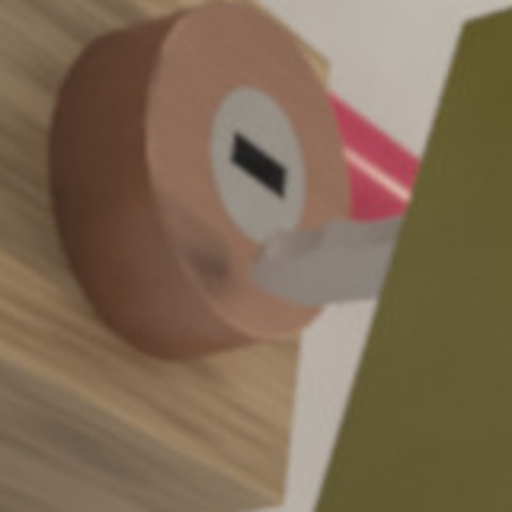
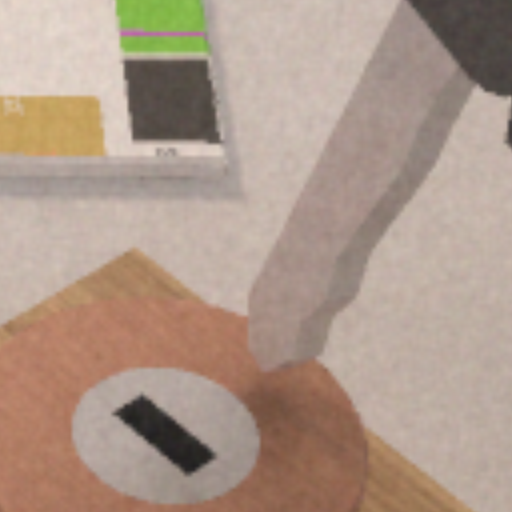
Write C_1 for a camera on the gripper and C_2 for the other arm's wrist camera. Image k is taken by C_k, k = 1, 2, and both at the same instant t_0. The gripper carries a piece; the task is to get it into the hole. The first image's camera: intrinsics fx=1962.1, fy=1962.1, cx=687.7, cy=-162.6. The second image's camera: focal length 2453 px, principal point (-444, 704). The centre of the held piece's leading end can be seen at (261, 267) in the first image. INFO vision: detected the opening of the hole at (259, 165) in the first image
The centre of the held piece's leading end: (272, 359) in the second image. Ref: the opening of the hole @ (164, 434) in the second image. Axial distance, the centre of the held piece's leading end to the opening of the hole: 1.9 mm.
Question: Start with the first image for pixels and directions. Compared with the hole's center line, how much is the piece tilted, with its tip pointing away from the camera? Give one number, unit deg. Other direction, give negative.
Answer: 10
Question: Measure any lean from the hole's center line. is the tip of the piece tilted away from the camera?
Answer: yes
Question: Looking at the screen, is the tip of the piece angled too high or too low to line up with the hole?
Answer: Too high
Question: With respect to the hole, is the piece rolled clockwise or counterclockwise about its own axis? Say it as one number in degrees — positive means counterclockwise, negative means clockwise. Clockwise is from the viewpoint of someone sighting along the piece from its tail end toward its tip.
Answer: -17
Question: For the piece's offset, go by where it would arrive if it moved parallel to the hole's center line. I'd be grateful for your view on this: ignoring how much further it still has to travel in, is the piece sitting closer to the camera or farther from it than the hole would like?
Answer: closer
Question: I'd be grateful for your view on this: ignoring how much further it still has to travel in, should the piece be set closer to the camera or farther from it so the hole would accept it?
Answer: farther
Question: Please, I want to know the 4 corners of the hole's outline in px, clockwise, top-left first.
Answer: (234, 129), (287, 168), (283, 200), (229, 162)
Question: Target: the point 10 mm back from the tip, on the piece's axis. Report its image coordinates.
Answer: (354, 256)
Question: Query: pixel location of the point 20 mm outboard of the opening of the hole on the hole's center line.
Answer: (461, 112)
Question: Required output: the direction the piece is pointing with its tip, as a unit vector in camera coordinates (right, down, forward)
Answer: [-0.85, 0.20, 0.49]
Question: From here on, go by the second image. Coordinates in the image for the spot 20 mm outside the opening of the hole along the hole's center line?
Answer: (213, 231)
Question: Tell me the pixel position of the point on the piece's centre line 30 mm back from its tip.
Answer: (449, 31)
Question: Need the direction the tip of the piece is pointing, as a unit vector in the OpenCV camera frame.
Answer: [-0.15, 0.59, 0.79]
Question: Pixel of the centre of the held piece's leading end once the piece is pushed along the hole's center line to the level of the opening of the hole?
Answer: (267, 376)
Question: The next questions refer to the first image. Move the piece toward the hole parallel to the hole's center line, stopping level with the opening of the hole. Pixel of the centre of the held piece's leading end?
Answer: (242, 272)
